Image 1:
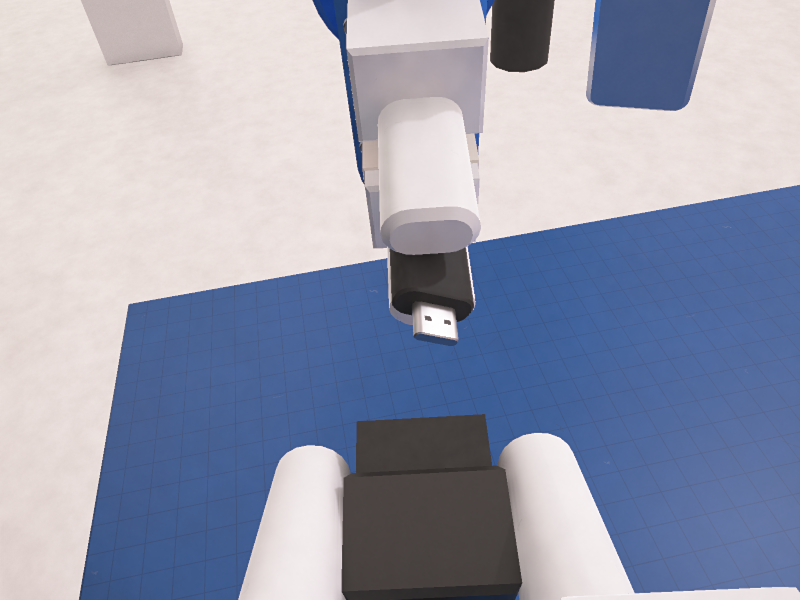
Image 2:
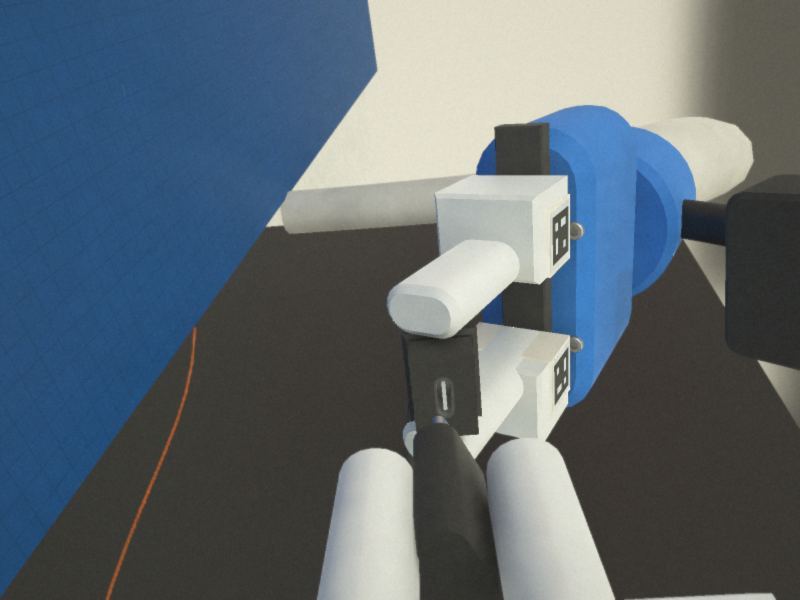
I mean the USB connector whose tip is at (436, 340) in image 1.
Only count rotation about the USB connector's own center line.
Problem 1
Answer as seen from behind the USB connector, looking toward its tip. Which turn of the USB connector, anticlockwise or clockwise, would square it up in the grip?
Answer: clockwise
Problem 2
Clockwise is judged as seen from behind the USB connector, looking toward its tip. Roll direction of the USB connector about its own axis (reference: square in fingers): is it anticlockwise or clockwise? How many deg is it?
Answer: anticlockwise, 24.4 deg
